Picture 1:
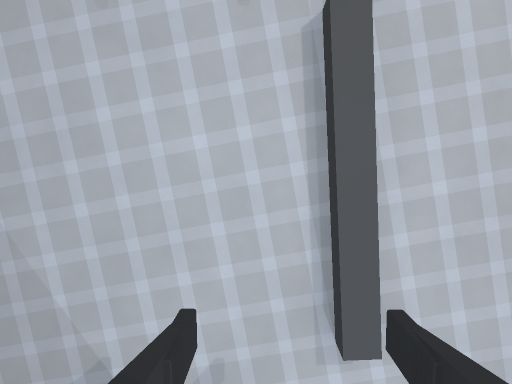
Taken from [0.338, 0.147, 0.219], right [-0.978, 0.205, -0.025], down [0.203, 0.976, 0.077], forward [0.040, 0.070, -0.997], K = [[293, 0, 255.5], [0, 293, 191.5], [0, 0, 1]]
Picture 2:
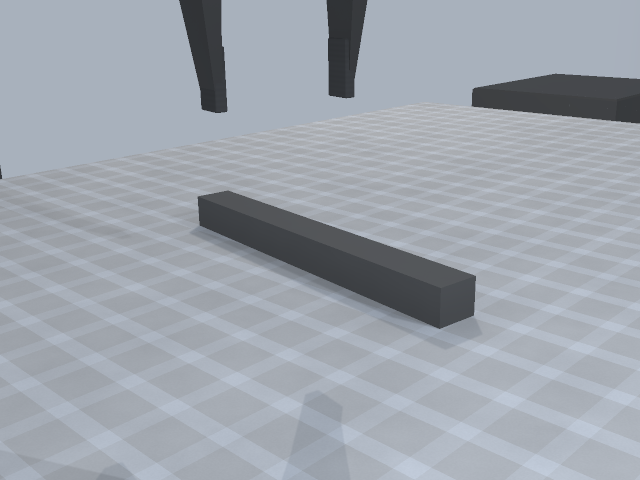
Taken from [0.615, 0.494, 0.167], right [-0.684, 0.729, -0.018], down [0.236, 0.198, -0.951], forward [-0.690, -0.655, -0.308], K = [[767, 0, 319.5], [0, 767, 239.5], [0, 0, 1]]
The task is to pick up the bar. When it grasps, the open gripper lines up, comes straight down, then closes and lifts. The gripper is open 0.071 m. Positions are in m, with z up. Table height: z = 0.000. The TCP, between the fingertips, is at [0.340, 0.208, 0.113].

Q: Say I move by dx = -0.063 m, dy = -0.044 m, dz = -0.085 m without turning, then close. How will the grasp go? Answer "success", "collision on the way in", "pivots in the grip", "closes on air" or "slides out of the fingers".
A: closes on air

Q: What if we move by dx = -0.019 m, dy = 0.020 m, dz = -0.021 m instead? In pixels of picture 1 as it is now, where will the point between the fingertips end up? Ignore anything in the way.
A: [335, 337]

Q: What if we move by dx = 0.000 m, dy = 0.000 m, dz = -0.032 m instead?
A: [284, 293]

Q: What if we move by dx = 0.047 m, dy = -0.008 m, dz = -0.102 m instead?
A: [211, 255]

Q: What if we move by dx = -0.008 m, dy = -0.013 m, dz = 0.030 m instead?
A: [321, 339]
